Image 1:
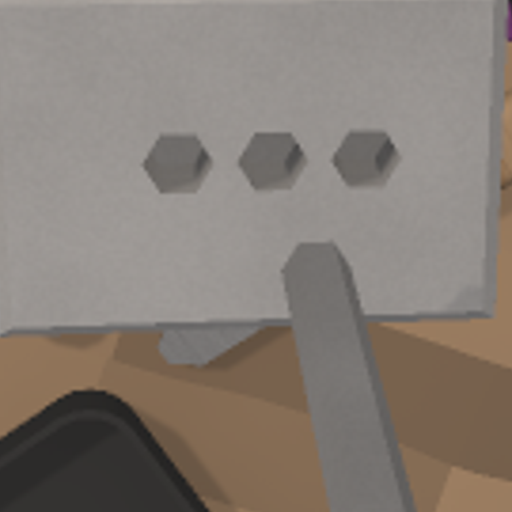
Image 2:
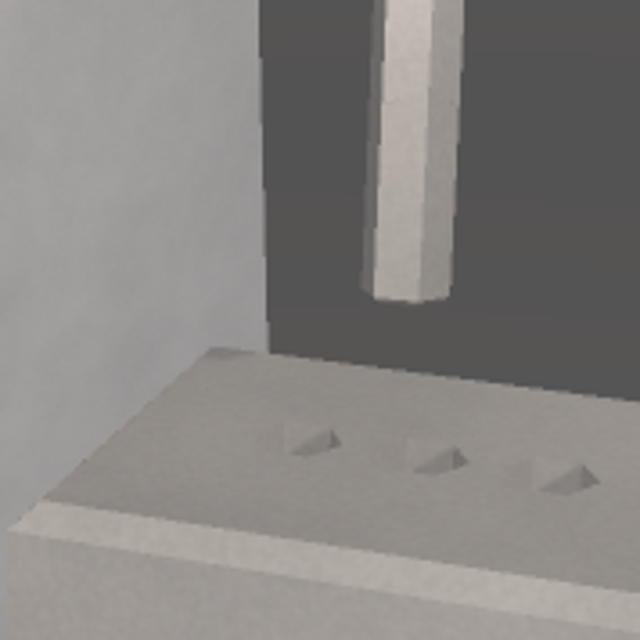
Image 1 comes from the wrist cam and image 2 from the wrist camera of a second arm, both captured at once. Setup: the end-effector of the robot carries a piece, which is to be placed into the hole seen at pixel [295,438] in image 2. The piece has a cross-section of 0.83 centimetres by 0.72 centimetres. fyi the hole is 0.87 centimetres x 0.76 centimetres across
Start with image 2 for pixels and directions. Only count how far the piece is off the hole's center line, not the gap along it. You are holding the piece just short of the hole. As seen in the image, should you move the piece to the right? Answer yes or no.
No
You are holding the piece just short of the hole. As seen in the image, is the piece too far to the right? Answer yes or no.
Yes
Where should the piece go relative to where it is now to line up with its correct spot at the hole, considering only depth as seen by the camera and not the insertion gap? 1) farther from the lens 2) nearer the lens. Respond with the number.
2
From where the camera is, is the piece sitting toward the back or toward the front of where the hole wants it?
back
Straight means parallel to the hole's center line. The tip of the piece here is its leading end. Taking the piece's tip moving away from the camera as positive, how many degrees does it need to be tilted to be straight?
6°
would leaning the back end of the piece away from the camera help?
no
